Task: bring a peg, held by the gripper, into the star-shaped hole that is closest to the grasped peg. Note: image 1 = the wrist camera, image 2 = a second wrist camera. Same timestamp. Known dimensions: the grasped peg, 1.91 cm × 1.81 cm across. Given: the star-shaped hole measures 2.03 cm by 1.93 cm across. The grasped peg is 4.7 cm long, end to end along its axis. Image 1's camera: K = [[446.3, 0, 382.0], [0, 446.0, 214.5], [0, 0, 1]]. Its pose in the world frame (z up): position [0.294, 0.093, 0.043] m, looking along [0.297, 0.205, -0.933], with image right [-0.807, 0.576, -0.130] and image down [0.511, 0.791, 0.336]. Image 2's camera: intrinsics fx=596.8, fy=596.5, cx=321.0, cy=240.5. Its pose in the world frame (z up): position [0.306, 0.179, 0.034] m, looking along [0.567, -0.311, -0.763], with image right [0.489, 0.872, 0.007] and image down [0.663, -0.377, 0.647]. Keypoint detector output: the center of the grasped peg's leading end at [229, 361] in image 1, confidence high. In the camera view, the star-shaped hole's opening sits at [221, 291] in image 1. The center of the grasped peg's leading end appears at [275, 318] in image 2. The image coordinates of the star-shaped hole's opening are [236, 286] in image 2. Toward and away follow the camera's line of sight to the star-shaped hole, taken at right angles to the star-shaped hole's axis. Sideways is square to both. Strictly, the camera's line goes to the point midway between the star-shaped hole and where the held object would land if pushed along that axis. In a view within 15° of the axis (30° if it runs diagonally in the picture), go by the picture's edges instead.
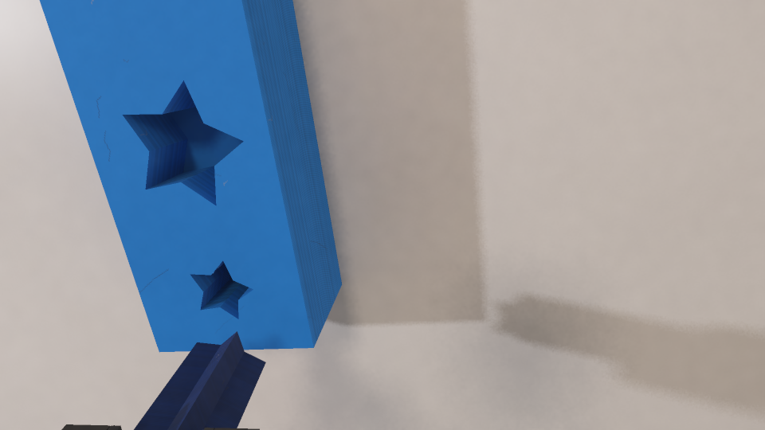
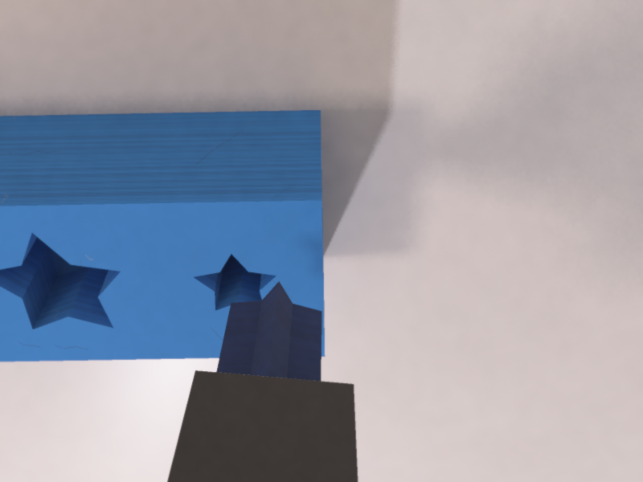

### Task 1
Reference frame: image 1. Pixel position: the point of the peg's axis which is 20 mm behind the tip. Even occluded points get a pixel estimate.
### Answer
[198, 416]
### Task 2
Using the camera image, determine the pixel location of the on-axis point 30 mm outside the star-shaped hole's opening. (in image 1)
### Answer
[163, 352]
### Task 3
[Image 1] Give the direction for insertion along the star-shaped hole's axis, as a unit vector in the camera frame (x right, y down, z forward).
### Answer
[0.13, -0.34, 0.93]
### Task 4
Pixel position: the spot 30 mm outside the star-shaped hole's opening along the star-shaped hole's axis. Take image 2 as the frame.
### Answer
[221, 387]
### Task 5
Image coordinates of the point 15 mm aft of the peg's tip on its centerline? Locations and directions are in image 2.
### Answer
[269, 370]
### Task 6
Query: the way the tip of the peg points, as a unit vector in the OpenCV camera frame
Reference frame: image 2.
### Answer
[0.01, -0.56, 0.83]
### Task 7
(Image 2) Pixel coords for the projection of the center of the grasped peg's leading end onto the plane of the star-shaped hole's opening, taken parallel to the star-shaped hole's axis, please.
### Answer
[279, 257]
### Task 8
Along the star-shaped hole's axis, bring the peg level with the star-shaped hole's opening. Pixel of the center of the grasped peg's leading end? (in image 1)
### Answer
[257, 321]
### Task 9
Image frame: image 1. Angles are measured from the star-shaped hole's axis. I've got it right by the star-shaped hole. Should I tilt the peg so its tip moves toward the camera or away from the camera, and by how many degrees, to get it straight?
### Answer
Tip toward the camera, 5°
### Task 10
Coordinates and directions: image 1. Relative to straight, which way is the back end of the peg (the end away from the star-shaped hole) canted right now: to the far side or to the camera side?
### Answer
Camera side
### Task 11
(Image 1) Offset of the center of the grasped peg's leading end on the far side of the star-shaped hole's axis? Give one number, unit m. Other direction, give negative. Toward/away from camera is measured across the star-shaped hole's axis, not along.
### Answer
0.001
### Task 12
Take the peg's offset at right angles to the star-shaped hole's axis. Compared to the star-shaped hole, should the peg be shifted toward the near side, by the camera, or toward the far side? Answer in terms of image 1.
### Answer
Toward the near side, 1 mm.
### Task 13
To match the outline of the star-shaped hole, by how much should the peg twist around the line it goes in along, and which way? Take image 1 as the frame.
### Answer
Anticlockwise, 7°.
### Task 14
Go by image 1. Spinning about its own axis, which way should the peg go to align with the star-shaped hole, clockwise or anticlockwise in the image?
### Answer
It should go anticlockwise.
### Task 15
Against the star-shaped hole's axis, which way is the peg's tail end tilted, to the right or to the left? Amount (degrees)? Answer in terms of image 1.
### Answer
Right, 4°
